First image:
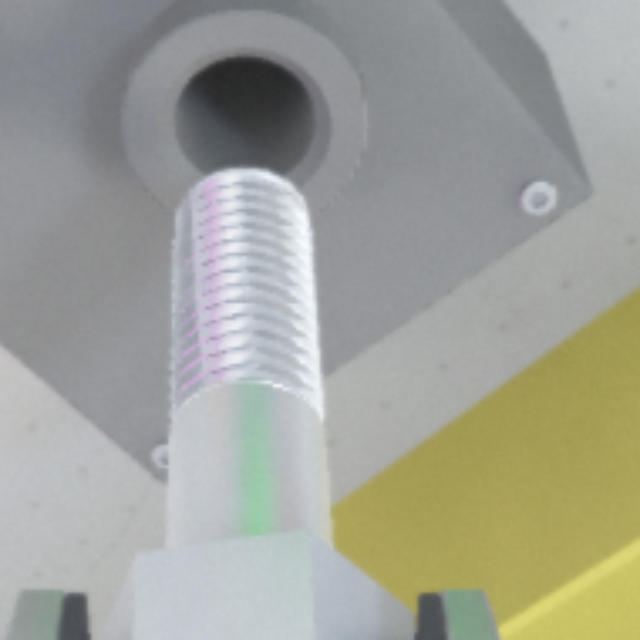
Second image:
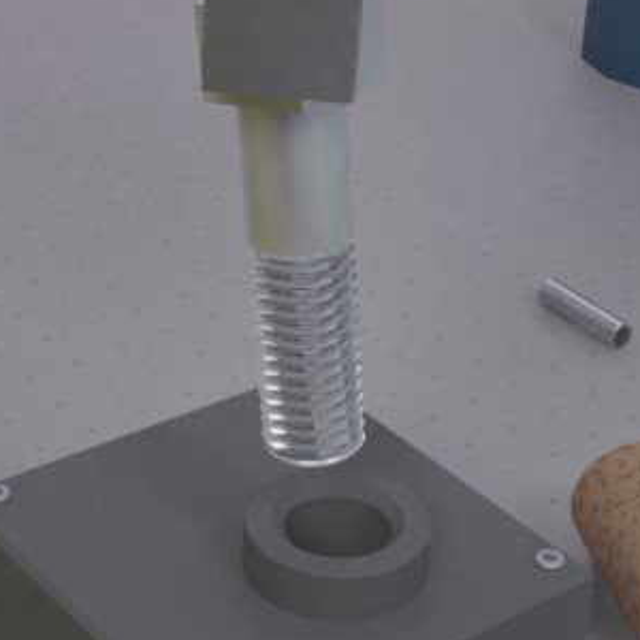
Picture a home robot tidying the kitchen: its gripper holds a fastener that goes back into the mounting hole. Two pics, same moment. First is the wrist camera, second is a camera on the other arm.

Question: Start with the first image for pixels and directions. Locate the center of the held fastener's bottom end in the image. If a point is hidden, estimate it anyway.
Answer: [242, 221]
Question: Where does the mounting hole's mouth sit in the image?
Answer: [244, 130]
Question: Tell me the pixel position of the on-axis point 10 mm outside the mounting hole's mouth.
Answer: [244, 169]
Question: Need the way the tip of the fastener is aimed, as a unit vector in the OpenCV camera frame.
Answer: [-0.02, -0.71, 0.70]
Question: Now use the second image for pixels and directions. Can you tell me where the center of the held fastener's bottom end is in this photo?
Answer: [314, 441]
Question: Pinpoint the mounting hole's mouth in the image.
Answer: [338, 518]
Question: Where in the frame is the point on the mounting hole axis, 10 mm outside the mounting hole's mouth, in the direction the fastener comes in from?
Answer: [341, 465]
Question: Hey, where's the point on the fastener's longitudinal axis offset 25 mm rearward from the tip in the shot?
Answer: [304, 301]
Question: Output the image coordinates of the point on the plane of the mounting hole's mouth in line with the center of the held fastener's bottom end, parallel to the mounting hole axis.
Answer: [309, 515]
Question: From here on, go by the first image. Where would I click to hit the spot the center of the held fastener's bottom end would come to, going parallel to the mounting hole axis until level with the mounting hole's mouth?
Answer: [243, 163]
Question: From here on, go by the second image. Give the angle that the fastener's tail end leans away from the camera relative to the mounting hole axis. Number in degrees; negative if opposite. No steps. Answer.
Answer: -1
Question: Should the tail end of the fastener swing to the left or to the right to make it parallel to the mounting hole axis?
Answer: Right
